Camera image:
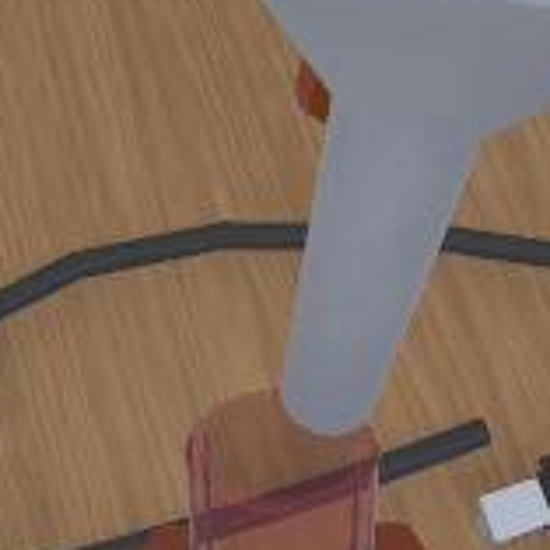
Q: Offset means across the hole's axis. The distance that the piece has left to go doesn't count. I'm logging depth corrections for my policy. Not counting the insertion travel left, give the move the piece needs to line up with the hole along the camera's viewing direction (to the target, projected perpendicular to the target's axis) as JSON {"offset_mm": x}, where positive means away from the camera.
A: {"offset_mm": -1.8}

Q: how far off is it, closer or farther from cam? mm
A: farther, 1.8 mm

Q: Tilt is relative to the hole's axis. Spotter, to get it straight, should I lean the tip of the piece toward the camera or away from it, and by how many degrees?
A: Toward the camera, 21°

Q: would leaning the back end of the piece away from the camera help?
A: yes

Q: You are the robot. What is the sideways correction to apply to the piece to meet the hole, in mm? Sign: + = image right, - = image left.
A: -4.0 mm

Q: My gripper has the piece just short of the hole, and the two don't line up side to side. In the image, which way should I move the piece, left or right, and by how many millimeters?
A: Left, 4.0 mm

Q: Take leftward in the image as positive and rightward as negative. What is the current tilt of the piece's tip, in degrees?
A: 7°

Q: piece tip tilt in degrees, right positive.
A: -7

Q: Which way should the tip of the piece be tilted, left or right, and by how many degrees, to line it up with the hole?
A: Right, 7 degrees
